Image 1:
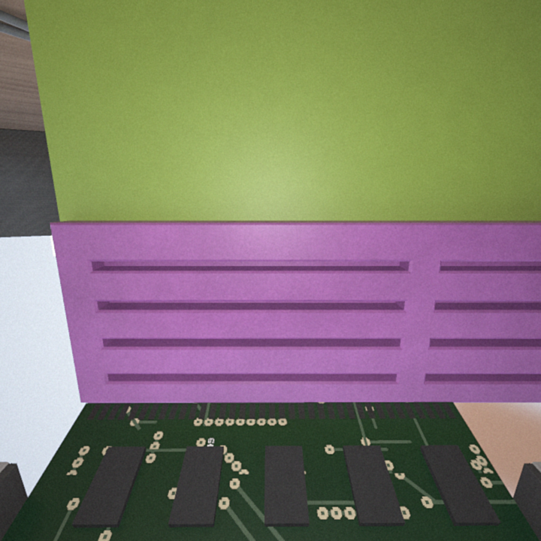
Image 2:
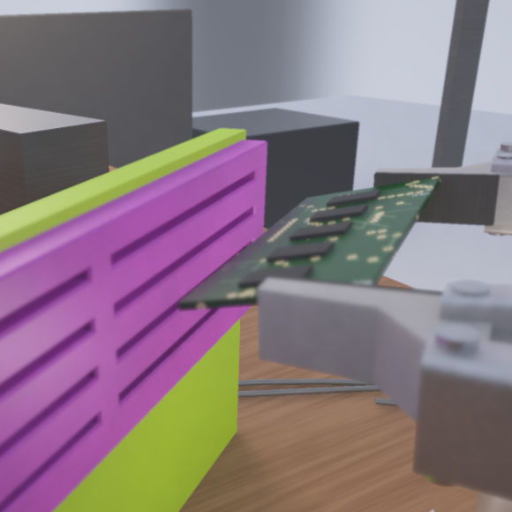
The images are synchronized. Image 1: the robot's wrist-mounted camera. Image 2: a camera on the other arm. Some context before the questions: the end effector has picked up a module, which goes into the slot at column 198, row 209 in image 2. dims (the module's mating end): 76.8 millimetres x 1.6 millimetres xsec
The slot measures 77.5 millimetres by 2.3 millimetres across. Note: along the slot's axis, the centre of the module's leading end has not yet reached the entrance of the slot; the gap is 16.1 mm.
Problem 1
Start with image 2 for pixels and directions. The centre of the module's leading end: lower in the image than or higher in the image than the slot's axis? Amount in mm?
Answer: lower, 5.9 mm

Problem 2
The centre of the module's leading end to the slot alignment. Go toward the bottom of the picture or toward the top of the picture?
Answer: up
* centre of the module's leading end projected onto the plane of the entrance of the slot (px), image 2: [190, 234]
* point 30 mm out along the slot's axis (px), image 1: [241, 482]

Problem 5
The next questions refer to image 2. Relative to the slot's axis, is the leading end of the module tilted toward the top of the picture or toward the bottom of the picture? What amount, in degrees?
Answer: down, 14.1°

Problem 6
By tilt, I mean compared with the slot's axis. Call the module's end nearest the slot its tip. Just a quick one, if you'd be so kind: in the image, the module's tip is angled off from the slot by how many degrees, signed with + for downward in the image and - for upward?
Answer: +14.1°

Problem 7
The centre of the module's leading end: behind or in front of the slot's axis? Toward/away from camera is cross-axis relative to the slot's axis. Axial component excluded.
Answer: in front

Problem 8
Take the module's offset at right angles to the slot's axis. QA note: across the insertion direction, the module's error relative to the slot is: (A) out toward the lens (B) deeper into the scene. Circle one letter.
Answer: A

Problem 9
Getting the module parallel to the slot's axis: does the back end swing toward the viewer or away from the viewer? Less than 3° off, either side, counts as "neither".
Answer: away

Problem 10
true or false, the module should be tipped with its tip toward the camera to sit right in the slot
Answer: true
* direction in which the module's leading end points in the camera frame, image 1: [0.00, -0.48, 0.88]
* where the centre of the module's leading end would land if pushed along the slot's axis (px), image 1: [270, 363]
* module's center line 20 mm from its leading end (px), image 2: [345, 231]
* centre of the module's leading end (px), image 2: [255, 243]
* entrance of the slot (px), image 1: [252, 378]
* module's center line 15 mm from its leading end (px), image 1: [270, 482]
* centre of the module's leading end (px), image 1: [269, 404]
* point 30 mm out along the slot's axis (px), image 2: [325, 224]

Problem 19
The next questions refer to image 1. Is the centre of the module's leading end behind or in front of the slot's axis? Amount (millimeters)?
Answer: in front, 4.9 mm
